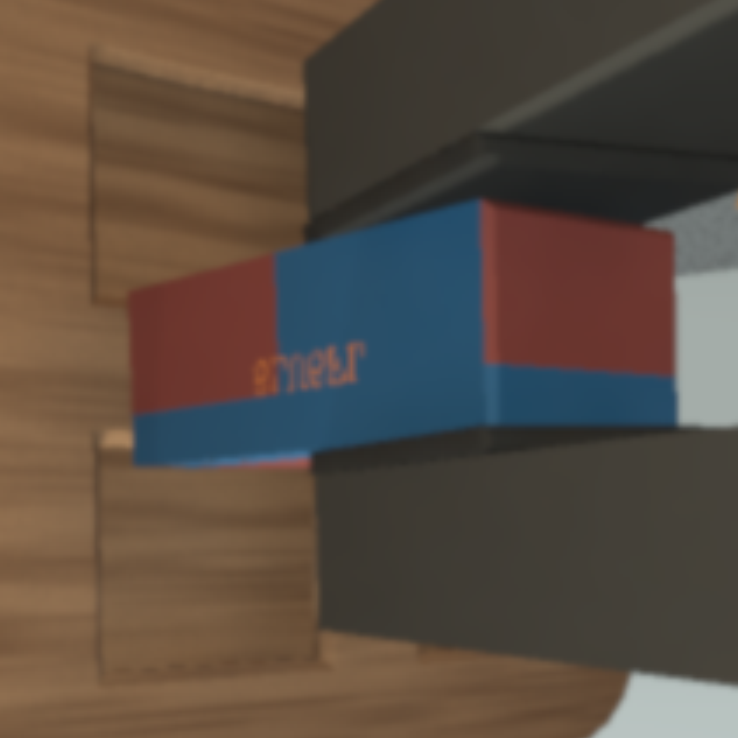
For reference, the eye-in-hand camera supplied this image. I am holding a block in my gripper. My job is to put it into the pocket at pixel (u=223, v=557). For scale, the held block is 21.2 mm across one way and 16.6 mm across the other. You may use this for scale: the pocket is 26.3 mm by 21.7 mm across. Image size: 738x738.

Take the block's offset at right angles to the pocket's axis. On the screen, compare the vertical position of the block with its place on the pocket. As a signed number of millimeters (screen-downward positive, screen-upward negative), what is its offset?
-17.1 mm
